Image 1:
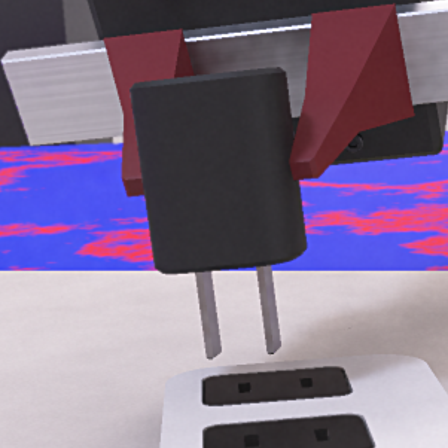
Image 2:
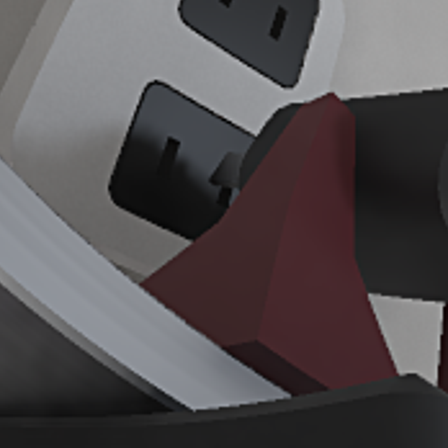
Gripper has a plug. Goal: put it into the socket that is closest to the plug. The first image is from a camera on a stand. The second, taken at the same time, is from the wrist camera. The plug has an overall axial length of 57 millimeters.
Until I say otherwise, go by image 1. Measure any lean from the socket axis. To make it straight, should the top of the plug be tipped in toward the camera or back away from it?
It should be tipped 3 degrees in toward the camera.
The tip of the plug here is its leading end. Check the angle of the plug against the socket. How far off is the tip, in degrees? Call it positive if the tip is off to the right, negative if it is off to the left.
+4°
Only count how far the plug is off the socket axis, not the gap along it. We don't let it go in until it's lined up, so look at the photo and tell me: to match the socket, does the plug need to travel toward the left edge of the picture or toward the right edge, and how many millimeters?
Toward the right edge, 5.9 mm
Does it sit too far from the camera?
Yes.
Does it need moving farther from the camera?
No.
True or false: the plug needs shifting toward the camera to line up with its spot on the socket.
True
